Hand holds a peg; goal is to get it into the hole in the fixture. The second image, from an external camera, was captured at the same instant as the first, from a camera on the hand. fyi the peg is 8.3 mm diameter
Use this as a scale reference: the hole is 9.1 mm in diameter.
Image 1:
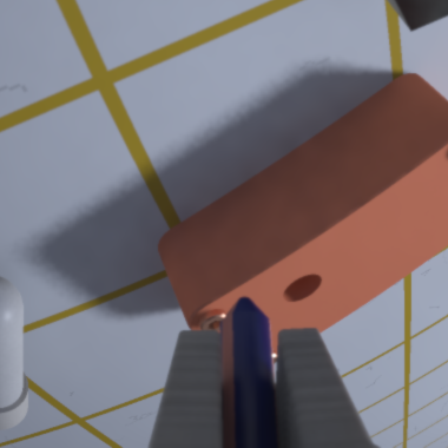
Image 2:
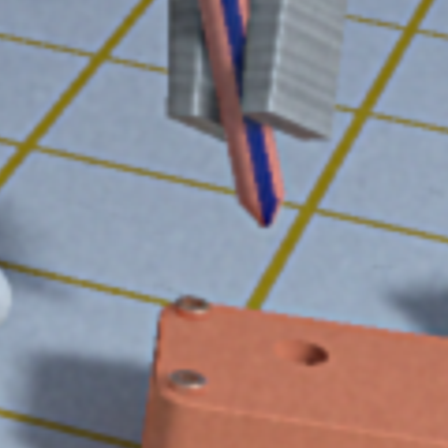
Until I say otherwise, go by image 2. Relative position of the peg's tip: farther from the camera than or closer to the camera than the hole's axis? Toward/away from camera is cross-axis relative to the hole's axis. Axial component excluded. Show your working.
Image 2: leading end at (266, 225), hole at (301, 352)
Image 1: leading end at (244, 300), hole at (302, 288)
Let g be the gap along the axis, d the offset away from image 2's camera, and s the offset to the right in image 2
s ≈ -8.7 mm
In image 2 it looks 20.3 mm out along the axis: 0.91 g + 0.42 d = 20.3
In image 1 it looks -3.1 mm out along the axis: 0.87 g - 0.49 d - 0.01 s = -3.1
Solving: g = 10.6 mm, d = 25.3 mm
Answer: farther
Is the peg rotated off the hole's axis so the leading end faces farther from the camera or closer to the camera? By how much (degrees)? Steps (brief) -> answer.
If it were straight, the peg would be seen about 67° from end-on
It's seen about 76° from end-on
Its rear end leans 76 - 67 = 9° farther from the camera, so its leading end points closer to the camera
Answer: 9° closer
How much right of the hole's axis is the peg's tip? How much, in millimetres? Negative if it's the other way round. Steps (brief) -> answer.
Leading end at (266, 225), hole at (301, 352)
Gap along the axis ≈ 10.6 mm
Pushed straight in, it lands at (258, 281)
Its miss has a component of 52.9 px left
Scale that way ≈ 6.05 px/mm
Offset = 52.9 / 6.05 = 8.7 mm
Answer: -8.7
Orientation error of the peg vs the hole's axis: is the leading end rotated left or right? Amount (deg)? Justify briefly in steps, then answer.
Leading end at (266, 225)
30 mm back along its center line: (234, 56)
If it were straight, that would be at (290, 63)
The difference has a component of 56.7 px left
At about 5.99 px/mm, that's 56.7 / 5.99 = 9.5 mm
Its rear end leans asin(9.5 / 30) = 18° that way, so its leading end points right
Answer: 18° right
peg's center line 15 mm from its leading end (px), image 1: (247, 376)
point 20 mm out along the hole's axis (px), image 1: (346, 361)
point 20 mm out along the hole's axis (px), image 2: (318, 242)
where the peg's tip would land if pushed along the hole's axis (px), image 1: (222, 256)
